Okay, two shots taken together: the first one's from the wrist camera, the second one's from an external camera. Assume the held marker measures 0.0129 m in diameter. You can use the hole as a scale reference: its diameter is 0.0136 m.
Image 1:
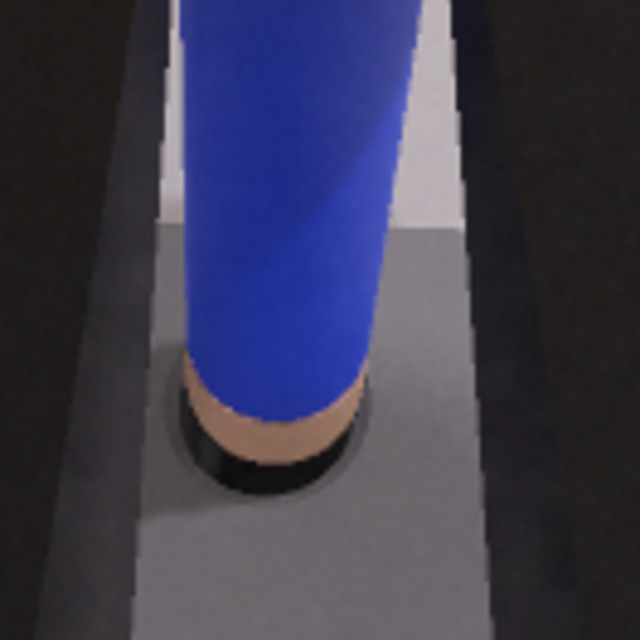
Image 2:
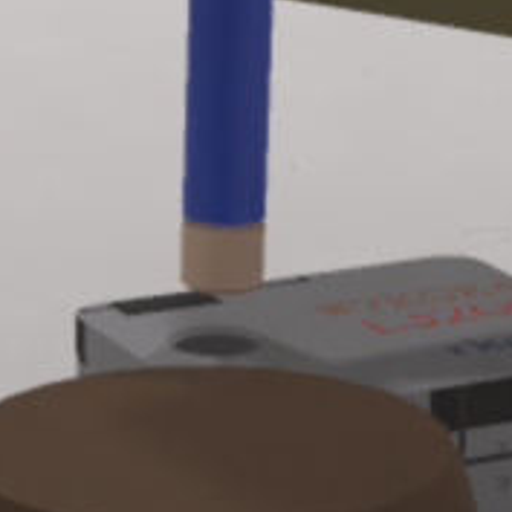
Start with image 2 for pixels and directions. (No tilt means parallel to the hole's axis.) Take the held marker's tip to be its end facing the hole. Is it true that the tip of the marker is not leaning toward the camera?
No
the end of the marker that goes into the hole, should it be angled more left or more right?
right
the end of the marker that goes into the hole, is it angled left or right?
left
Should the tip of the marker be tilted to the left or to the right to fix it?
The tip should be tilted to the right.
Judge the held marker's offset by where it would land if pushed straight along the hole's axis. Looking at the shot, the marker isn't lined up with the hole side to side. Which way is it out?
Right
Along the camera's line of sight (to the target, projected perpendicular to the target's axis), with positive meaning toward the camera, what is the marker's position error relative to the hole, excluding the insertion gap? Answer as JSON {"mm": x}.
{"mm": -1.2}
